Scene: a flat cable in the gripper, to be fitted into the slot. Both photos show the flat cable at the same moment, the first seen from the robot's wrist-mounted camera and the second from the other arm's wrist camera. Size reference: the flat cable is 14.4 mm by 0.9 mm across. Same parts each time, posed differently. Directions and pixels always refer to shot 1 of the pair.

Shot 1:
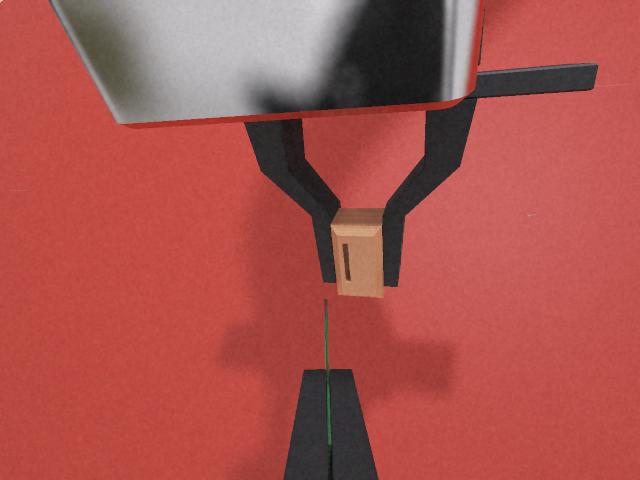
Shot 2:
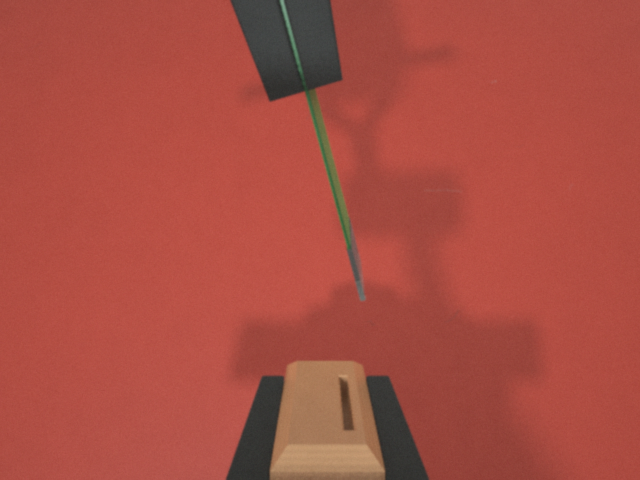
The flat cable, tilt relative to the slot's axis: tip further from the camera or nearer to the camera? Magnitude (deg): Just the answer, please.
16° further

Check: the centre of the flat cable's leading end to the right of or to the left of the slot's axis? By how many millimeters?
0.3 mm left

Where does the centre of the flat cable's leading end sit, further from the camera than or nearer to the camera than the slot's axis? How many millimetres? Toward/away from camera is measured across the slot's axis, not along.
8.0 mm further
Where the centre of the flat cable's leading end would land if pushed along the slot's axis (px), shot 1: x=339, y=280
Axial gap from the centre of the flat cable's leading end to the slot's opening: 20.2 mm

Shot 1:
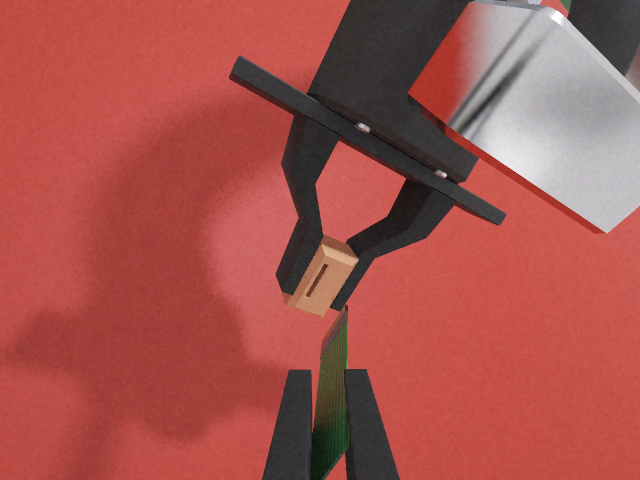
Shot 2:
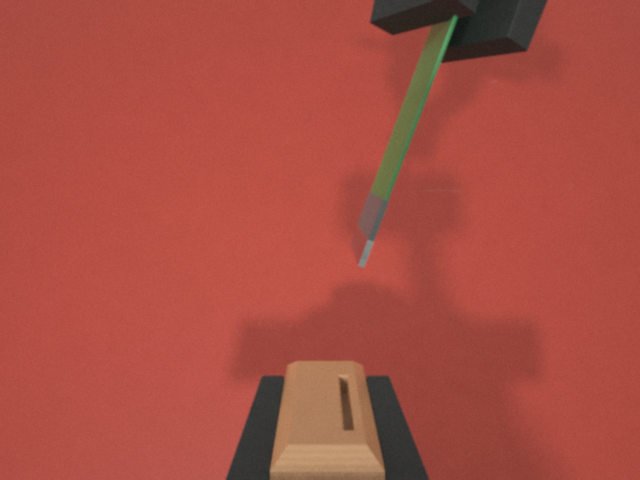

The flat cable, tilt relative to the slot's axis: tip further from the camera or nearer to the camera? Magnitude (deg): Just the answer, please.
14° further

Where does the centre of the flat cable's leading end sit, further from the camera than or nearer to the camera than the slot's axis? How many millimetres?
1.7 mm nearer
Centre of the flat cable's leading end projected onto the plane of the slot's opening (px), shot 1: x=315, y=277
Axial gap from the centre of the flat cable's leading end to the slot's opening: 27.2 mm

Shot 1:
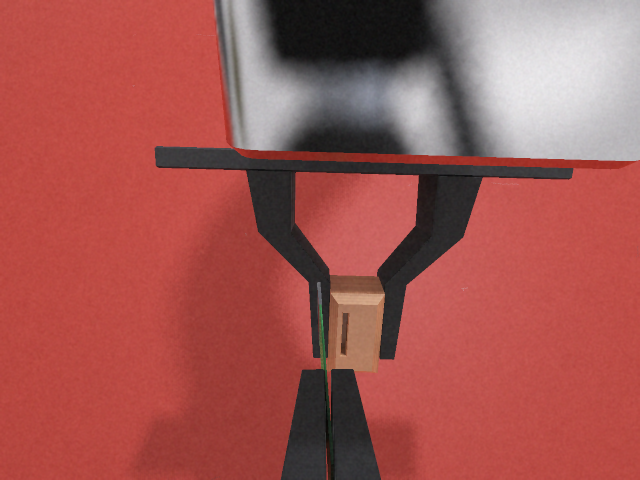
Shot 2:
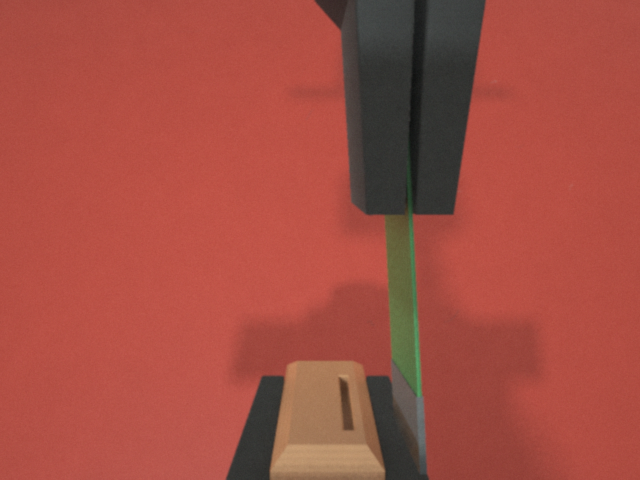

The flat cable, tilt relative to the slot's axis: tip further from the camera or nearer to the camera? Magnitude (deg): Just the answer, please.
11° nearer

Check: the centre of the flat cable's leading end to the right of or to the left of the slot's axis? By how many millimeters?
7.2 mm left

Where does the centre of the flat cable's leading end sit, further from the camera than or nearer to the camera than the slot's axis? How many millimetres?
12.8 mm nearer
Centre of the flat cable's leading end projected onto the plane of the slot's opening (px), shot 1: x=318, y=299
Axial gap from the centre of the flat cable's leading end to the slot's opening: 1.5 mm

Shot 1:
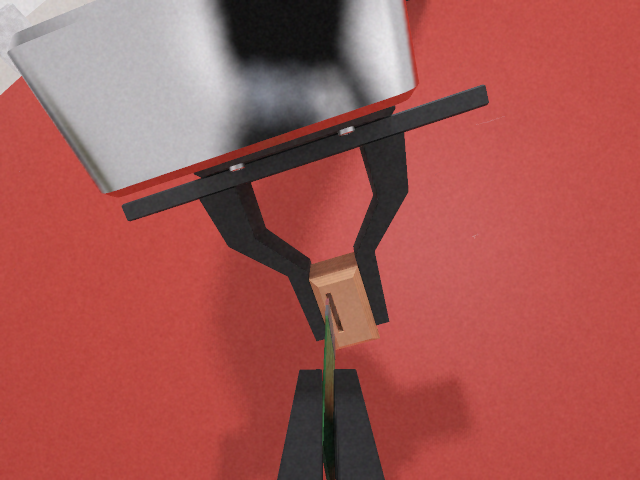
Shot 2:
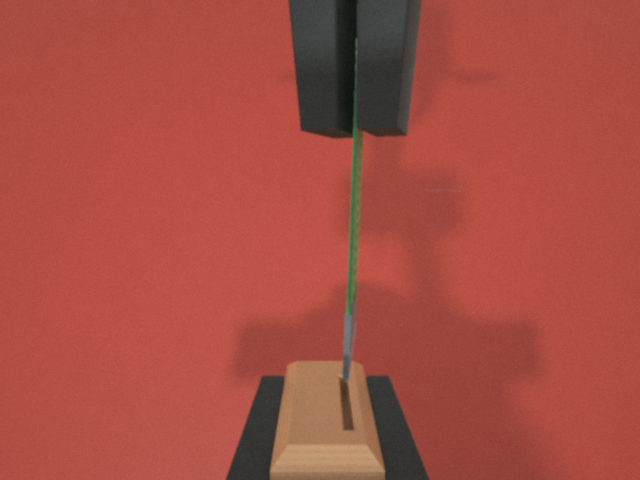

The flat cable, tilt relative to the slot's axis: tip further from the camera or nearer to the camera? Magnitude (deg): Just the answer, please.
0°

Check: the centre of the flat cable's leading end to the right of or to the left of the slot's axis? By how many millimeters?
1.4 mm left

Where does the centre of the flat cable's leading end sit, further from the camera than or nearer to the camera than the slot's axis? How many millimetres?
4.4 mm nearer
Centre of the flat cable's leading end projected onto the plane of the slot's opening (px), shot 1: x=330, y=301
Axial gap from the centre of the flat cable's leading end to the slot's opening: 11.3 mm
